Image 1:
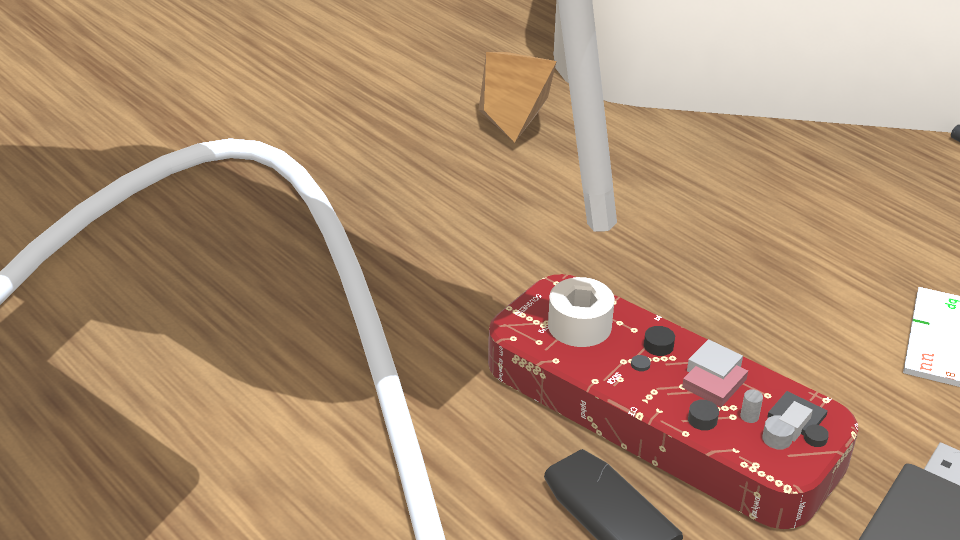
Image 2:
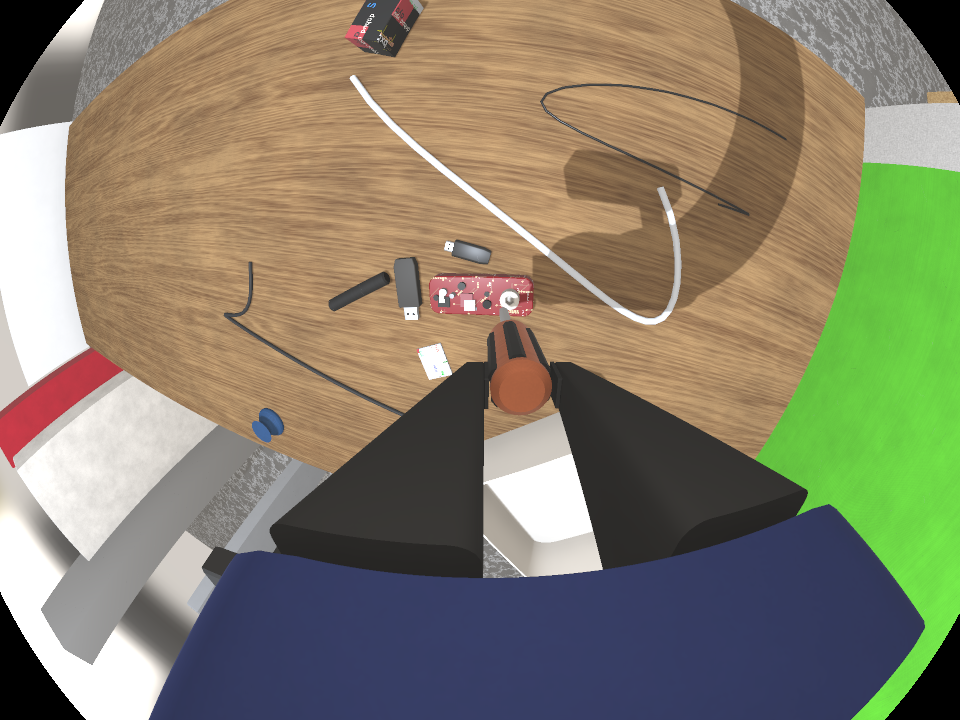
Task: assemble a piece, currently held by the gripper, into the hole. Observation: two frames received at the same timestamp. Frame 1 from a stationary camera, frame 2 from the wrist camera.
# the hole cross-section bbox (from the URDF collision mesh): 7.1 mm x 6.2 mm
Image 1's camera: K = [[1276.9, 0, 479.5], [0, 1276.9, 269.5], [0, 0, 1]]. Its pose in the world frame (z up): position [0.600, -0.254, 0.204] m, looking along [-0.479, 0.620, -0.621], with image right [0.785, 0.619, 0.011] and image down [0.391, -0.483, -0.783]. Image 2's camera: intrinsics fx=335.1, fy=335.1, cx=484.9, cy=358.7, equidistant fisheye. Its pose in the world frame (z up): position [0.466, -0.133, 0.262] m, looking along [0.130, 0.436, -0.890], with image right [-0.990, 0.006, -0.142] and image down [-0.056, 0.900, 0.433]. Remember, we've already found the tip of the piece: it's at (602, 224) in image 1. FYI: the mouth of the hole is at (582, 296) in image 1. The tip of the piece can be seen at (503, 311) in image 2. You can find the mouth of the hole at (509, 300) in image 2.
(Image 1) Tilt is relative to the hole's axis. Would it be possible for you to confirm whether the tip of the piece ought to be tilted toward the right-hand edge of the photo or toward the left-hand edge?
It ought to be tilted toward the left-hand edge.

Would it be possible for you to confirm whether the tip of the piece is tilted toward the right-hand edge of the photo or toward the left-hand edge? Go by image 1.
It is tilted toward the right-hand edge.

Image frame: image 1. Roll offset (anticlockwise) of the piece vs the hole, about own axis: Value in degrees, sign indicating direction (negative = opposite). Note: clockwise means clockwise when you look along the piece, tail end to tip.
0
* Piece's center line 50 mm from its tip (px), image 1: (576, 13)
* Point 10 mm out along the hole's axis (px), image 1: (584, 261)
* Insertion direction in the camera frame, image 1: [-0.01, 0.78, 0.62]
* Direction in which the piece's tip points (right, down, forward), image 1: [0.16, 0.79, 0.60]
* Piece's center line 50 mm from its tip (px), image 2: (508, 330)
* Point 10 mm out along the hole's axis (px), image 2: (508, 304)
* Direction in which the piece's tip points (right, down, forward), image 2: [0.00, -0.36, 0.93]
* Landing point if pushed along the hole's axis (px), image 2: (505, 302)
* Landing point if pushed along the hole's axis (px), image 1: (596, 297)
